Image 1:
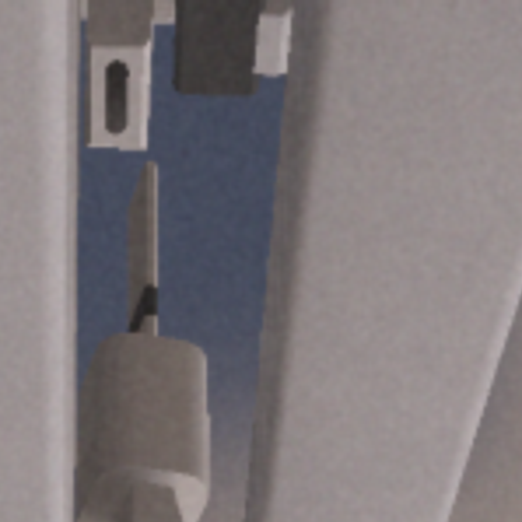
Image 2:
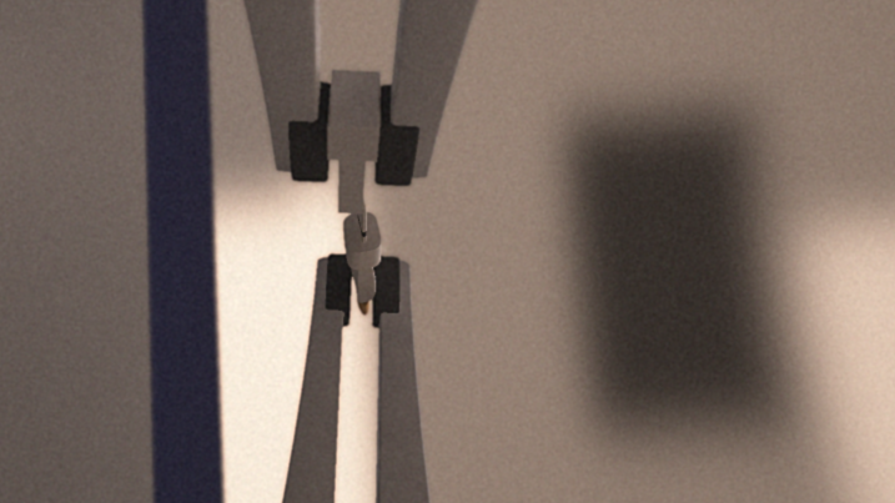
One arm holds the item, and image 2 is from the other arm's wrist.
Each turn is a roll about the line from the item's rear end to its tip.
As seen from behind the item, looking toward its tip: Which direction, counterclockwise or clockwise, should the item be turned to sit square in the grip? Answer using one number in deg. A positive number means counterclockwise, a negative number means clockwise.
14
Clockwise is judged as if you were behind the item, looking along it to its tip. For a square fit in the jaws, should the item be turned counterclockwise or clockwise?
Counterclockwise
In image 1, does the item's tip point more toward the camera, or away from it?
Away
